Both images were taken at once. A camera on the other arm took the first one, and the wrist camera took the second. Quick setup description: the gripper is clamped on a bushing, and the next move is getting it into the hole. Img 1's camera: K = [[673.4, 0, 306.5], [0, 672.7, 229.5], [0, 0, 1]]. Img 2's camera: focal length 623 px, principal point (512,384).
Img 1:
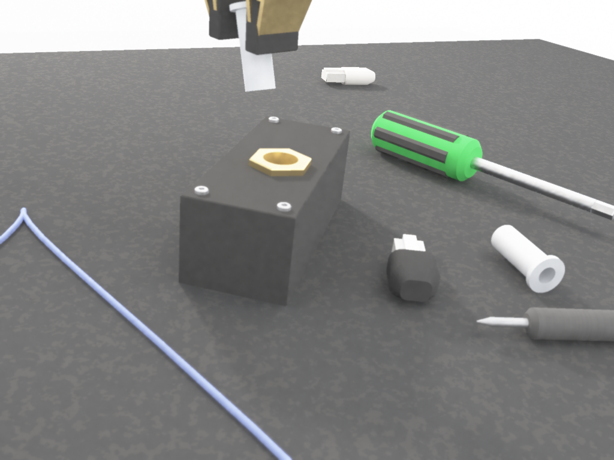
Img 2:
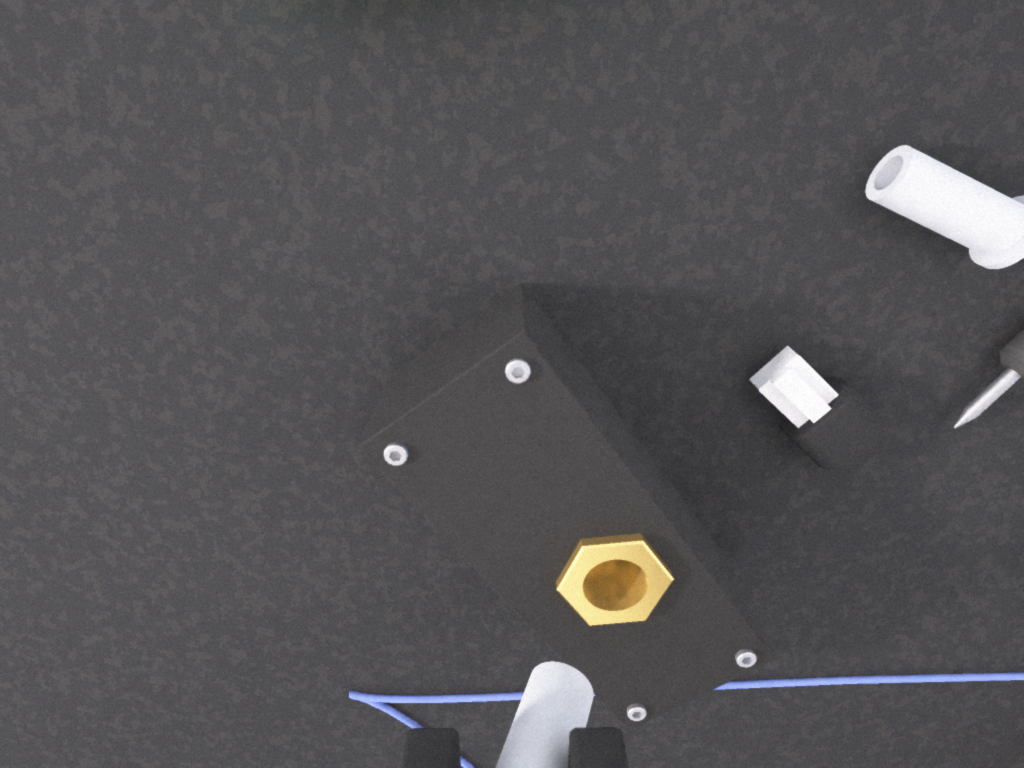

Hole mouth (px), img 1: (280,158)
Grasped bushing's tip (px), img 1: (260,89)
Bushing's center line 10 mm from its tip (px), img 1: (257,63)
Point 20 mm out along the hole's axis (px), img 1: (285,108)
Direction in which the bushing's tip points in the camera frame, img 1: [0.10, 0.97, 0.21]
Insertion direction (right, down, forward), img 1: [-0.10, 0.89, 0.45]
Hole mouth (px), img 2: (615,585)
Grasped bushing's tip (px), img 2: (561,687)
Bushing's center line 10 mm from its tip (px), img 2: (546,735)
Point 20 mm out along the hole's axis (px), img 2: (632,662)
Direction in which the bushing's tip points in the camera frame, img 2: [0.32, -0.37, 0.87]
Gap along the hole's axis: 23.6 mm
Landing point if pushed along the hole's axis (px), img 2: (553,593)
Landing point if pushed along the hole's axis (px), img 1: (256,148)
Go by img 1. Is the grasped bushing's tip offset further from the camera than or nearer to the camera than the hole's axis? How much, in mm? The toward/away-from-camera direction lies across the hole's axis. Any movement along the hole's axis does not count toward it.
9.0 mm further
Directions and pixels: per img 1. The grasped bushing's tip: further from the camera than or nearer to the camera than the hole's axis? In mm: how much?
9.0 mm further
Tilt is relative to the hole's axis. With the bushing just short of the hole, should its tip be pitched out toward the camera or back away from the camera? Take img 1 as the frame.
Back away from the camera
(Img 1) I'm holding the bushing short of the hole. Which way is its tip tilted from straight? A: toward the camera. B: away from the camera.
A
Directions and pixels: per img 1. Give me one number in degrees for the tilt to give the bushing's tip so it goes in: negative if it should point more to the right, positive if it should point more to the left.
+11°
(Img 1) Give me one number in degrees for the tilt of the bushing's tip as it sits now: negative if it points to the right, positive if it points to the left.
-11°
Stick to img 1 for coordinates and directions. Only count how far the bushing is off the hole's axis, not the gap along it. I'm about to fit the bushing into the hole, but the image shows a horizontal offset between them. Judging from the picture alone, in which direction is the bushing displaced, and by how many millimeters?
Left, 9.8 mm.
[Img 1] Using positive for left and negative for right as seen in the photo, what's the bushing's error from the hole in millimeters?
+9.8 mm
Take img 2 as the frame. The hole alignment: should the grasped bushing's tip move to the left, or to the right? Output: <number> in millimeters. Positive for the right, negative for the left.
13.3
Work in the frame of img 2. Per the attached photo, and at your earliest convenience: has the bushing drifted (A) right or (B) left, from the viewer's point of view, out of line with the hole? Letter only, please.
B
